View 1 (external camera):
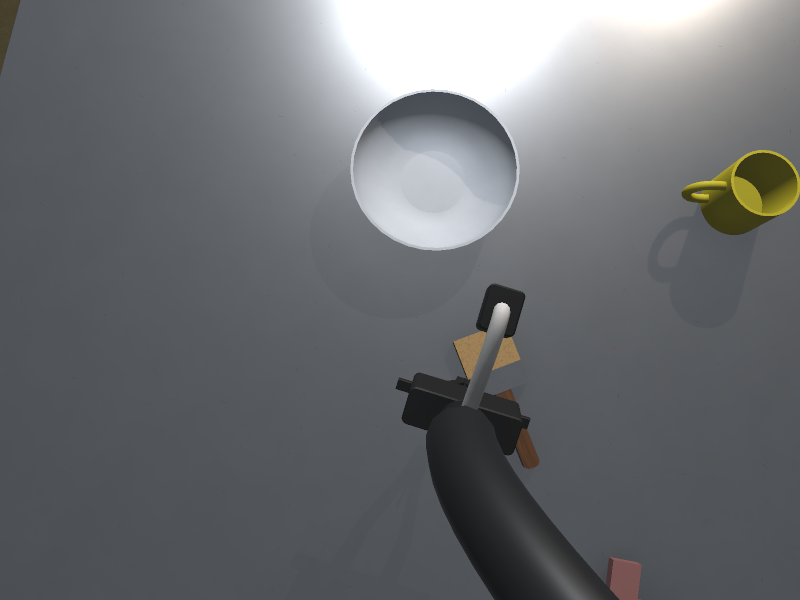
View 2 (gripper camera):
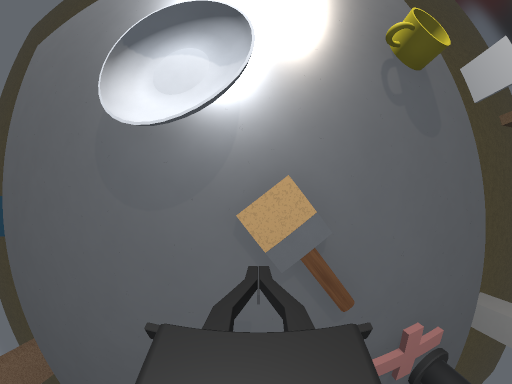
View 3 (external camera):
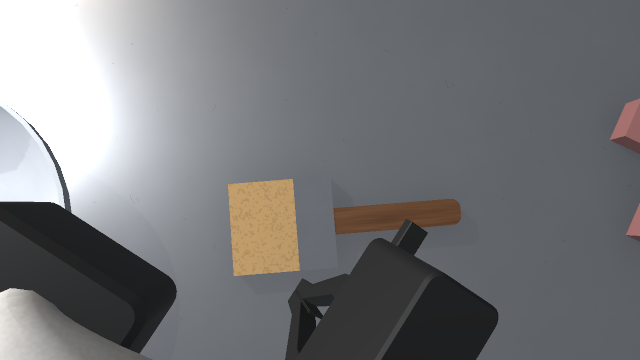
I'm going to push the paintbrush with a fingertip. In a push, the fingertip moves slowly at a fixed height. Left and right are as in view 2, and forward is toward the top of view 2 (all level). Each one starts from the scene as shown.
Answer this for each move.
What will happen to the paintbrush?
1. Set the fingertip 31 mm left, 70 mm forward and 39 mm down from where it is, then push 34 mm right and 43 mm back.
It slides, and turns counterclockwise by about 10° (seen from above).
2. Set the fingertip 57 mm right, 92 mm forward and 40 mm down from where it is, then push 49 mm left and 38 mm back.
It slides, and turns counterclockwise by about 25° (seen from above).
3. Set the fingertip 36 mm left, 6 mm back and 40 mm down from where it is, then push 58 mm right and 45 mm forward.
It slides, and turns clockwise by about 20° (seen from above).
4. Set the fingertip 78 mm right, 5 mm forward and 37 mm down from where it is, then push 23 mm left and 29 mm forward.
It slides, and turns counterclockwise by about 15° (seen from above).
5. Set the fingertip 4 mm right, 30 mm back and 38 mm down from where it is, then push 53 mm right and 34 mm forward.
It slides, and turns counterclockwise by about 25° (seen from above).
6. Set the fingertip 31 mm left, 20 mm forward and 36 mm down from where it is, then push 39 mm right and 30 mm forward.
It slides, and turns clockwise by about 20° (seen from above).
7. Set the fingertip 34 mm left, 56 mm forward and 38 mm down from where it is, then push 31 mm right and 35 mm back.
It slides, and turns counterclockwise by about 15° (seen from above).
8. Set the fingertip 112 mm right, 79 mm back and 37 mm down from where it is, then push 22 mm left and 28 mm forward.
It slides along with almost no turn.
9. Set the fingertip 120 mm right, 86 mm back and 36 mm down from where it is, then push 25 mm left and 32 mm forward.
It slides along with almost no turn.
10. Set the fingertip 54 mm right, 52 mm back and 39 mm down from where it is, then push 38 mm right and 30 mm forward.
It slides, and turns counterclockwise by about 20° (seen from above).
